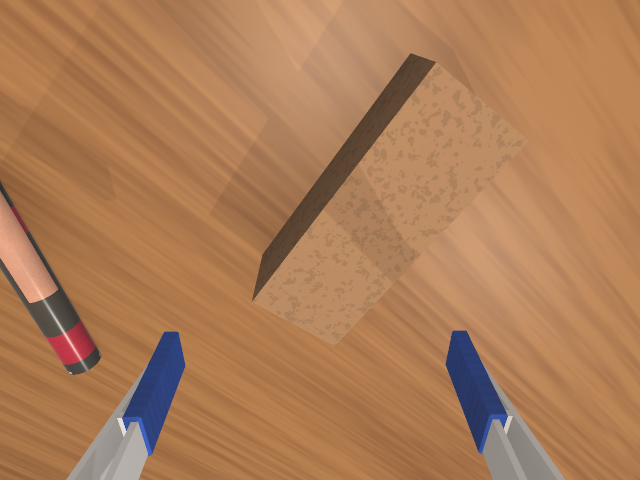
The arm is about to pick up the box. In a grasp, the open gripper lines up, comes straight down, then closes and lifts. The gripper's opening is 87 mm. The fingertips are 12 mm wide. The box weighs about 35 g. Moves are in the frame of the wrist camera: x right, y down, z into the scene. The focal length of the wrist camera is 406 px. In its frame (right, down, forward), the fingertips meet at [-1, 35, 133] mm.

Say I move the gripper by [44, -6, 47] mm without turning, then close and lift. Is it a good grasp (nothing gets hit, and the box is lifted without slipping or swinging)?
No.

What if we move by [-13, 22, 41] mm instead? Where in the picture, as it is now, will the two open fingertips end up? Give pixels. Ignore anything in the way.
[185, 374] and [388, 373]
